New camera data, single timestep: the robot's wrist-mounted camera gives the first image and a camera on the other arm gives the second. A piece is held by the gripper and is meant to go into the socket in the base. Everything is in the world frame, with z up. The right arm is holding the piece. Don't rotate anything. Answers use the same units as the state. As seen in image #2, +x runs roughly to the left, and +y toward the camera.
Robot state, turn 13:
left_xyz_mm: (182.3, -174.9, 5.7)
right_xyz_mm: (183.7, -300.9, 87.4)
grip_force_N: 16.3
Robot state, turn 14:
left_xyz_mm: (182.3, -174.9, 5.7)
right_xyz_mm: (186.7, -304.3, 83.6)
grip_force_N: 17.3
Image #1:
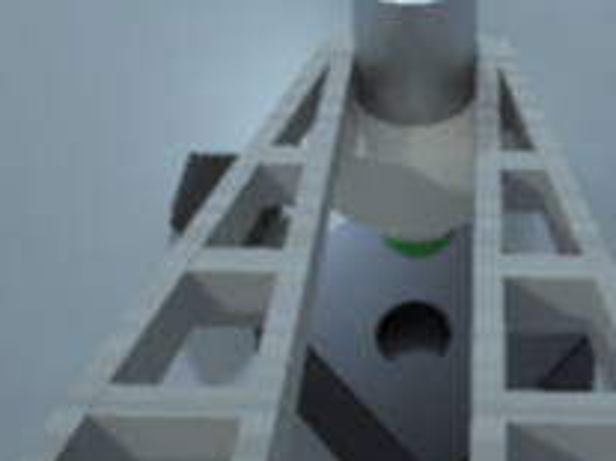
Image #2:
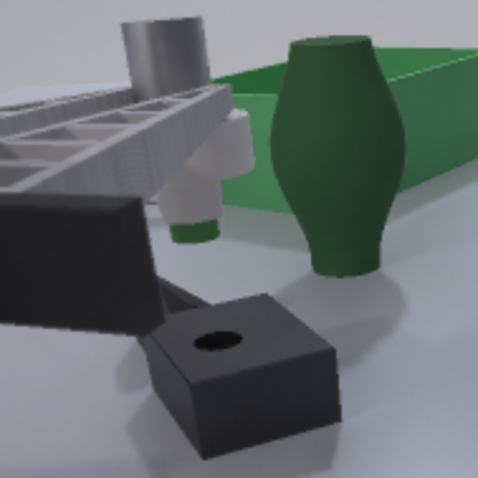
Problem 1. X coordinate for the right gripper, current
186.7

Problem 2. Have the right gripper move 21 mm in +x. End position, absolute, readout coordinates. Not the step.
(207.7, -304.3, 83.6)

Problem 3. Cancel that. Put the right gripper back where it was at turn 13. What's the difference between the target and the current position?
(-3.0, 3.4, 3.8)
